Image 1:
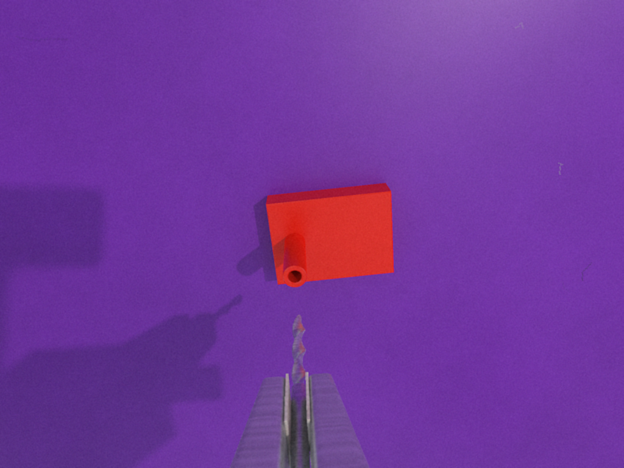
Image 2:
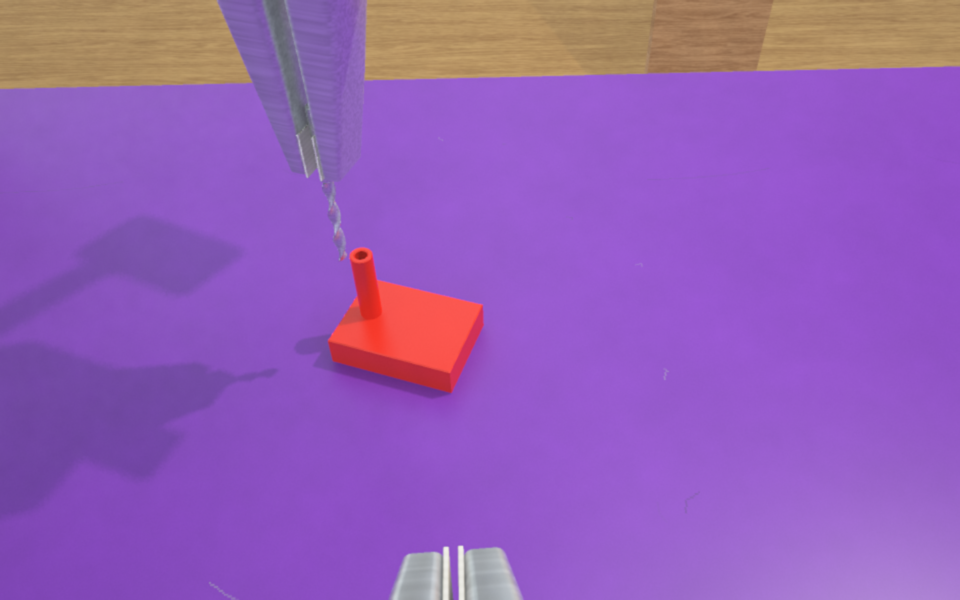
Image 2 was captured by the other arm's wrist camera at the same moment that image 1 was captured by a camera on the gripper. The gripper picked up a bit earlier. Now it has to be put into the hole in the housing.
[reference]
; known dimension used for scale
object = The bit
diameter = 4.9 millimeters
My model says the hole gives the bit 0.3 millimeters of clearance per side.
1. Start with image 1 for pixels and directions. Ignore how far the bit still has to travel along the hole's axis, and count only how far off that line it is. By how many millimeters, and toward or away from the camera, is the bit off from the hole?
13.3 mm away from the camera.
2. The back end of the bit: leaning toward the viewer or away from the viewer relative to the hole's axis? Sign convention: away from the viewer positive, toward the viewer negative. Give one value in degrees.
0
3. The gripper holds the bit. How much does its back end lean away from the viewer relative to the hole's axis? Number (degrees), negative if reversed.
0
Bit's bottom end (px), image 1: (298, 320)
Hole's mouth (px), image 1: (294, 277)
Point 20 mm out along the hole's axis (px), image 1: (294, 303)
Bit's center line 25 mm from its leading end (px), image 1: (299, 361)
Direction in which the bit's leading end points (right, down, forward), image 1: [-0.03, -0.37, 0.93]
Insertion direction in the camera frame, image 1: [-0.03, -0.38, 0.92]
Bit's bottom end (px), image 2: (342, 257)
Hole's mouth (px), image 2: (360, 254)
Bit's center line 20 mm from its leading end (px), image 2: (334, 218)
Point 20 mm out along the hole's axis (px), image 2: (354, 217)
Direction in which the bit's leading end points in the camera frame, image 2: [0.03, 0.70, 0.71]
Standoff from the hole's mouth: 10.1 mm
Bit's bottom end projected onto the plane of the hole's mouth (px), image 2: (346, 275)
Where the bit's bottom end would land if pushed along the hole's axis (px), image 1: (298, 306)
